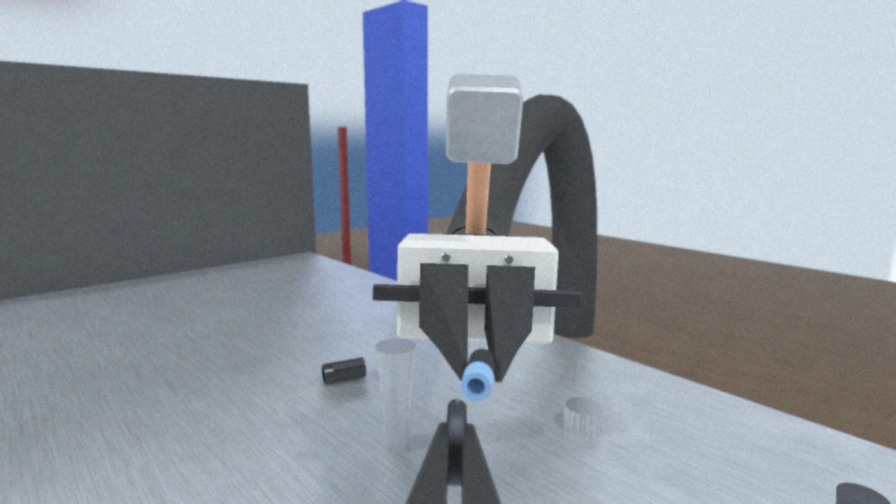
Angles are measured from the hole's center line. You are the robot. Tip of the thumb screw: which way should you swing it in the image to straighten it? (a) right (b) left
a
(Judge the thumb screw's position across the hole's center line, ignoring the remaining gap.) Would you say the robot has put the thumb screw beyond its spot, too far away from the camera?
No
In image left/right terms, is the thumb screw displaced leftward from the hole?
Yes
